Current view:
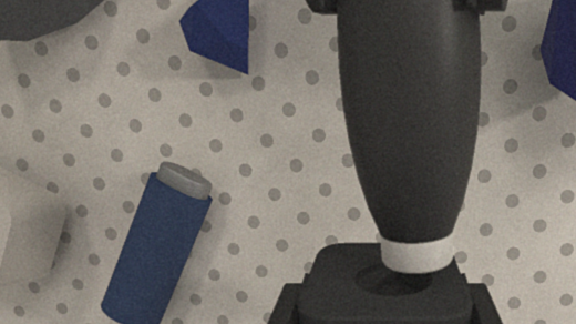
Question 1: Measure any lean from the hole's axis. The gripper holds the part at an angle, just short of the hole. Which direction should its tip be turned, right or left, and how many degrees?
Left, 4 degrees

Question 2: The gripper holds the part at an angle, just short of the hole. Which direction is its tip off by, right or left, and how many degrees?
Right, 4 degrees

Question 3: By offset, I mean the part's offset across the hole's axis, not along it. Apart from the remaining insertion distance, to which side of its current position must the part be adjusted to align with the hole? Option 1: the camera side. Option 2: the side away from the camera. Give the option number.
2

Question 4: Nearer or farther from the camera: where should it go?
farther

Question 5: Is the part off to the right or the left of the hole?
It's off to the right.

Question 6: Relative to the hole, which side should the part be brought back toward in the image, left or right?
Left

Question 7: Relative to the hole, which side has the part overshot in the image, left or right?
Right
